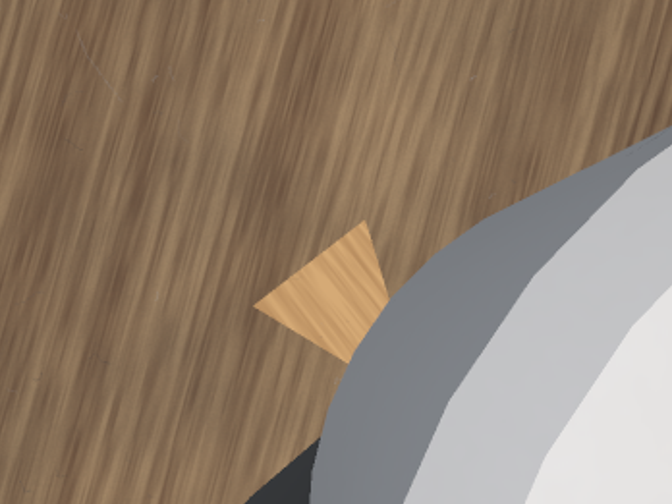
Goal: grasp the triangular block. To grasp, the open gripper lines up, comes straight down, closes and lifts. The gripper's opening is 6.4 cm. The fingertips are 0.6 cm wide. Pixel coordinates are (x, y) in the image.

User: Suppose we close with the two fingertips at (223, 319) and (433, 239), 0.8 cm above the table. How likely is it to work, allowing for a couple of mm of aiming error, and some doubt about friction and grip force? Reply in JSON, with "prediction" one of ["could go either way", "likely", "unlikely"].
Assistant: {"prediction": "likely"}
